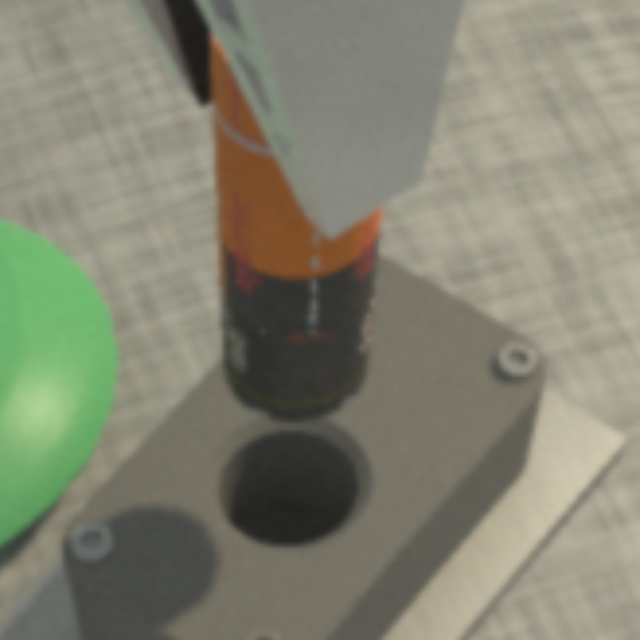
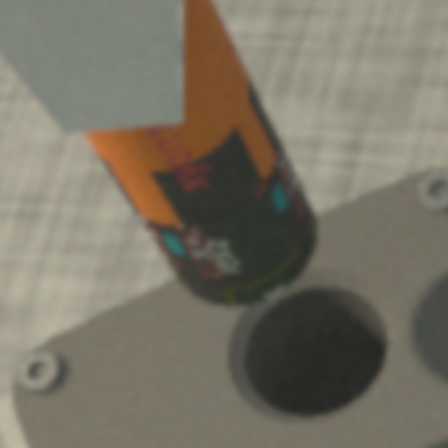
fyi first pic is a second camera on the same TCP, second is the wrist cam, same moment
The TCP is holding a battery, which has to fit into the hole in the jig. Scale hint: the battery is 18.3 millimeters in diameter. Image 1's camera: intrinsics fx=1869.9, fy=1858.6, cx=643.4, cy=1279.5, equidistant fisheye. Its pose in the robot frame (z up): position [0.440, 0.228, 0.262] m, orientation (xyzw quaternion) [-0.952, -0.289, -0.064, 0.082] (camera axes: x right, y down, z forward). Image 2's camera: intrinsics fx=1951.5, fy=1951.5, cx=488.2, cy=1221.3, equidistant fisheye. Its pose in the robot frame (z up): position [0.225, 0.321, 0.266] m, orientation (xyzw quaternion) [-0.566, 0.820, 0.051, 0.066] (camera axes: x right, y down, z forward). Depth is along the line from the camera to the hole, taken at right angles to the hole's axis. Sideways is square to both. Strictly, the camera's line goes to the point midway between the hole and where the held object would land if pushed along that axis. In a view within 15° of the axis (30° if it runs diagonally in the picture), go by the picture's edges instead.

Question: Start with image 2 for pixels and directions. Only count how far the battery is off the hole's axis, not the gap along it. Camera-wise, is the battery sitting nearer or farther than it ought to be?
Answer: farther
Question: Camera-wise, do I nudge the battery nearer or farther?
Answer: nearer
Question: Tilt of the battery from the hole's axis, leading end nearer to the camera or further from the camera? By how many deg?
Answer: nearer, 1.2°
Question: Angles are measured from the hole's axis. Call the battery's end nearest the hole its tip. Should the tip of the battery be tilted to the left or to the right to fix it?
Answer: The tip should be tilted to the right.
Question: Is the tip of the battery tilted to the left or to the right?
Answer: The tip is tilted to the left.
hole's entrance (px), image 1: [288, 481]
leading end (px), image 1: [296, 364]
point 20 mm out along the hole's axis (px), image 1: [288, 404]
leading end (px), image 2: [245, 243]
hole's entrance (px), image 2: [312, 345]
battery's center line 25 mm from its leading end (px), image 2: [185, 136]
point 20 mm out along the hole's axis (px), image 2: [272, 280]
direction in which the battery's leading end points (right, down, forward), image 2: [0.15, 0.03, 0.99]
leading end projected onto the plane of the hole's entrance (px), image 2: [306, 341]
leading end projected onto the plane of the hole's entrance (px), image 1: [295, 481]
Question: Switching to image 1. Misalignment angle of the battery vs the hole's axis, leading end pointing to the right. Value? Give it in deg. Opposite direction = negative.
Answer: -0.2
